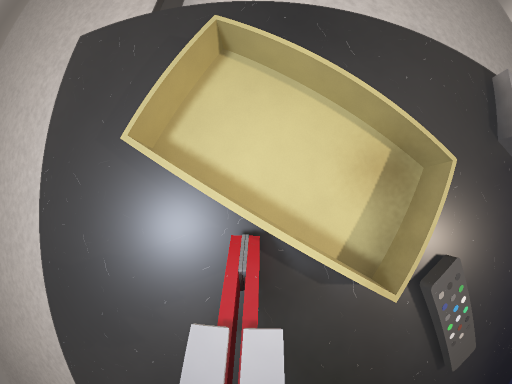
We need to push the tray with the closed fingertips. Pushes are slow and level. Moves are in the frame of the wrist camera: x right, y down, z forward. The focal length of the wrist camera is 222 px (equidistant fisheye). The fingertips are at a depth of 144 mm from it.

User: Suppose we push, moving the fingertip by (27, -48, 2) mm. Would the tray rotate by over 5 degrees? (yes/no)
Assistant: no

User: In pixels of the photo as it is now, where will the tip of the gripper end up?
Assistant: (286, 172)
